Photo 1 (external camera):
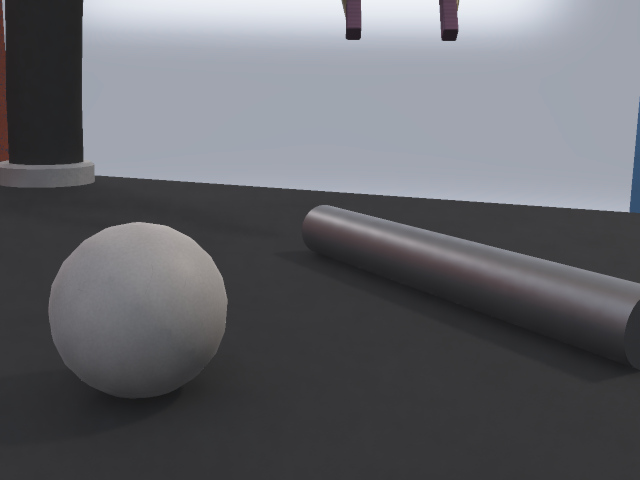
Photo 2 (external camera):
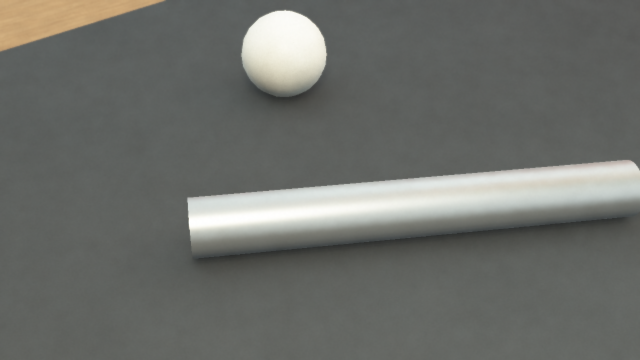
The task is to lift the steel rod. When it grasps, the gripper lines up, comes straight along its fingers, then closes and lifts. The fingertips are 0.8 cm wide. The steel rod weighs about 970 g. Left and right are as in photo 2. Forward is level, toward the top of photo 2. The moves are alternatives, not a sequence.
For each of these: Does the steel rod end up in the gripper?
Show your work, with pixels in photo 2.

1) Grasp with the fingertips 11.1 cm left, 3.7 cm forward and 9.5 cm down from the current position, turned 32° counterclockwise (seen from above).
Open fingertips: [422, 155] and [452, 211]
Their height above the table: 2.7 cm
Way in: clear.
The fingers overlap it by 0.3 cm from their tips.
They meet a corner or a slope.
That's too steep for friction to hold.
Answer: No

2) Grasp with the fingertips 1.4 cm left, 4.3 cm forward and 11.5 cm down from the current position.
Open fingertips: [630, 238] and [637, 185]
Their height above the table: 0.7 cm
Way in: clear.
The fingers overlap it by 0.9 cm from their tips.
They meet a corner or a slope.
That's too steep for friction to hold.
Answer: No

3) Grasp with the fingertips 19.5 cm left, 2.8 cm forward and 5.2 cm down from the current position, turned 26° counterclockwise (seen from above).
Open fingertips: [249, 81] and [250, 135]
Their height above the table: 7.0 cm
Way in: clear.
Between the pads: nothing. They close 5.0 cm short of it.
Answer: No

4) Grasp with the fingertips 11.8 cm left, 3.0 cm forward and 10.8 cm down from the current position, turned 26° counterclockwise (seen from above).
Open fingertips: [412, 184] and [430, 244]
Their height above the table: 1.4 cm
Way in: clear.
The fingers overlap it by 1.8 cm from their tips.
Width at the pads: 2.7 cm
Once gripped, the pads press on it about 5° from head-on.
Weight: about 970 g
Center of mass: [418, 207]
The pads can hold that.
Answer: Yes
